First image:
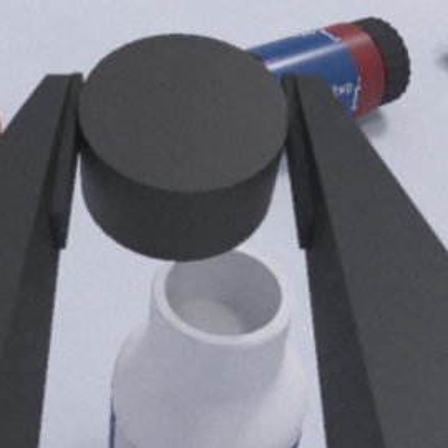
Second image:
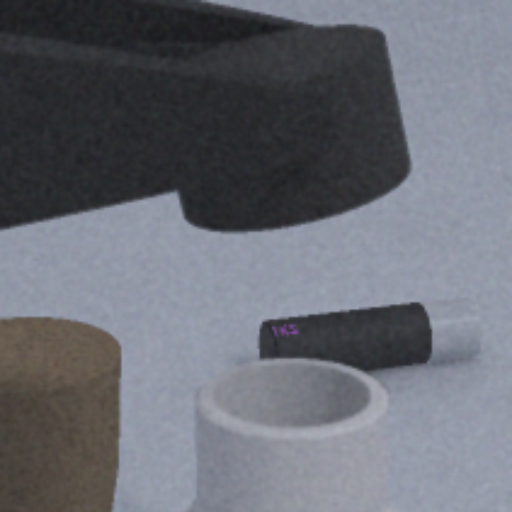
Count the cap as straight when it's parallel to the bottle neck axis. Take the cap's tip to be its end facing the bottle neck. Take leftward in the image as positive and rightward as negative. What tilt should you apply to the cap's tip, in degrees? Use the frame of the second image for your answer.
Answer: 13°
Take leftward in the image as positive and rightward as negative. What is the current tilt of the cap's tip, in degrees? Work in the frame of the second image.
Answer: -13°
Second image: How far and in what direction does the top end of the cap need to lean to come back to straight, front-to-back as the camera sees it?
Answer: 2° toward the camera
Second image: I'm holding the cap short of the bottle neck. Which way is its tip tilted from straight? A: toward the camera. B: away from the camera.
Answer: A
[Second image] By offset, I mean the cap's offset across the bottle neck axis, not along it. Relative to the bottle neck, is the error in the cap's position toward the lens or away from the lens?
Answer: Away from the lens
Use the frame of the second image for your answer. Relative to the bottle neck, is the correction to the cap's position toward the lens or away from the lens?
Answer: Toward the lens
